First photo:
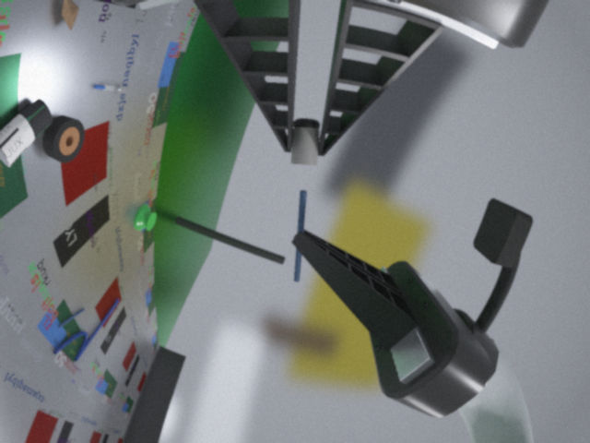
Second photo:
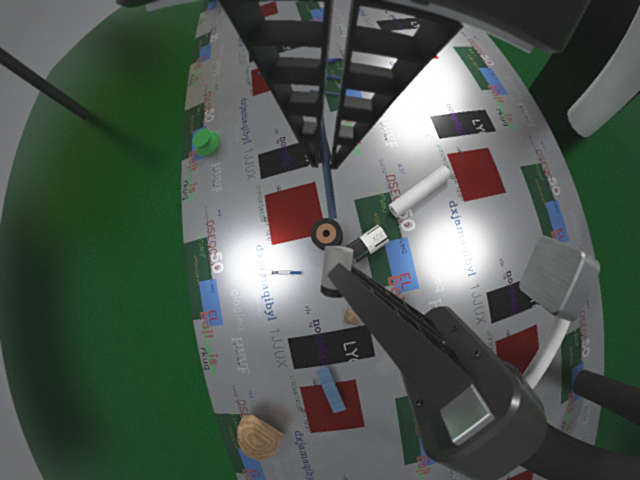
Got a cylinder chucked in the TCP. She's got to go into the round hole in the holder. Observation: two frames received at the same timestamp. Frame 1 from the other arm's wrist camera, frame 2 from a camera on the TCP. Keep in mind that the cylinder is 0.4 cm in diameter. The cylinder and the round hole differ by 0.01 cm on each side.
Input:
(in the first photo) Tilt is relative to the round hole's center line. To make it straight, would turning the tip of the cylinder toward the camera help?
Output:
No

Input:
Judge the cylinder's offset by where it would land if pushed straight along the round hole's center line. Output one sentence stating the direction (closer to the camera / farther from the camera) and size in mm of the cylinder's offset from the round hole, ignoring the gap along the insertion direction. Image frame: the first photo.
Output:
The cylinder is 4.7 mm farther from the camera.
